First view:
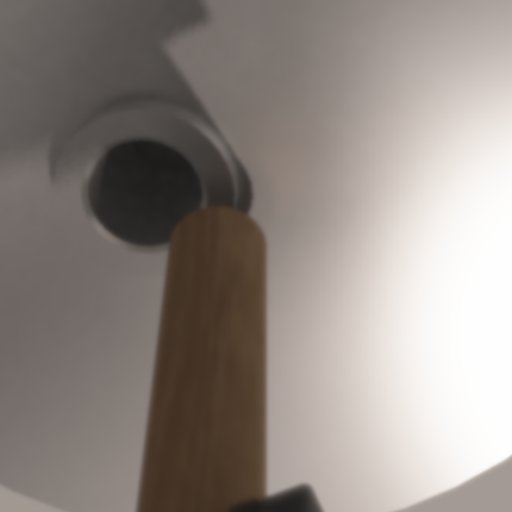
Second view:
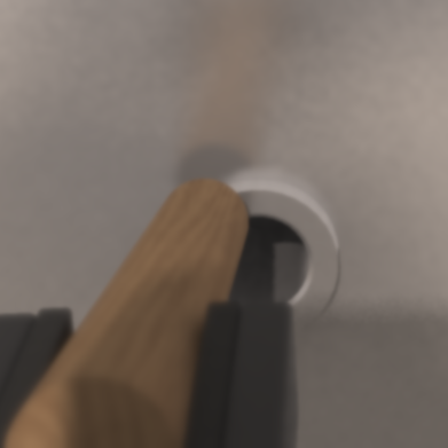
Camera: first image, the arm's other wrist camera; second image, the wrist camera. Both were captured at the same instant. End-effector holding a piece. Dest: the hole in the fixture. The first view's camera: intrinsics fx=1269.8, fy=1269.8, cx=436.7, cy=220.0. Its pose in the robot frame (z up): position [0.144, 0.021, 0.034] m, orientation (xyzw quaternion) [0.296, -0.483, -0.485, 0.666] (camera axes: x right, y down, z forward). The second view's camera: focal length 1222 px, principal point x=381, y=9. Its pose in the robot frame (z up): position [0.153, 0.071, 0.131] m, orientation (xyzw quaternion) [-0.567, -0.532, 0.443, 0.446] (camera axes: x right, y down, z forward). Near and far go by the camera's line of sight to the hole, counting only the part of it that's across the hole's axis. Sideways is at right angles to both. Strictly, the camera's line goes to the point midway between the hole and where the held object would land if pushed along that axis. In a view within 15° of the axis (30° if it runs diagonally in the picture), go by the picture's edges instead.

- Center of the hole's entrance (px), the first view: x=144, y=195
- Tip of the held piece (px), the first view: x=218, y=247
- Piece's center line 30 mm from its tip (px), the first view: x=207, y=429
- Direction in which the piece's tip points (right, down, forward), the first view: [-0.11, -0.51, 0.85]
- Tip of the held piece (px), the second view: x=204, y=222
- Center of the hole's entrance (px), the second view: x=258, y=265
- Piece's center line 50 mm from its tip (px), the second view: x=140, y=357
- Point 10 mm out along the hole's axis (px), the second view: x=253, y=302
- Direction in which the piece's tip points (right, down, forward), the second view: [-0.05, -0.03, 1.00]
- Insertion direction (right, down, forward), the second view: [-0.04, -0.21, 0.98]
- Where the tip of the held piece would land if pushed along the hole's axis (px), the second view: x=207, y=210
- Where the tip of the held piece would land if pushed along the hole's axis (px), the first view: x=221, y=235
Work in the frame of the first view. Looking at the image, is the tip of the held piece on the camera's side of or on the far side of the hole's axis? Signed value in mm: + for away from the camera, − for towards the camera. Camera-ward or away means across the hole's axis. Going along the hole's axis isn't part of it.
1.5
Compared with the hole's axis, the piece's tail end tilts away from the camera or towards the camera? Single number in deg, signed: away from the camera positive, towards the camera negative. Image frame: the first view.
8
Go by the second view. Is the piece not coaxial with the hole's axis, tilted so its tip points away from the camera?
Yes
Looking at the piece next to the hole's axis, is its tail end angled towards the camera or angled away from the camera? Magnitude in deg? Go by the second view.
Towards, 10°
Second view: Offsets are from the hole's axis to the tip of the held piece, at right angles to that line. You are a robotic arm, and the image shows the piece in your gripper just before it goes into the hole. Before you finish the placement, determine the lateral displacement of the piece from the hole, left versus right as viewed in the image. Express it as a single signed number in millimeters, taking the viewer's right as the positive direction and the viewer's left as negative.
-7.3 mm
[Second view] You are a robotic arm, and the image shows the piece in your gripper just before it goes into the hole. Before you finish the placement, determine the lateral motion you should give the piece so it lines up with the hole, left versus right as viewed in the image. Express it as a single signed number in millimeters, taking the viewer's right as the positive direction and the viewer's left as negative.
+7.3 mm
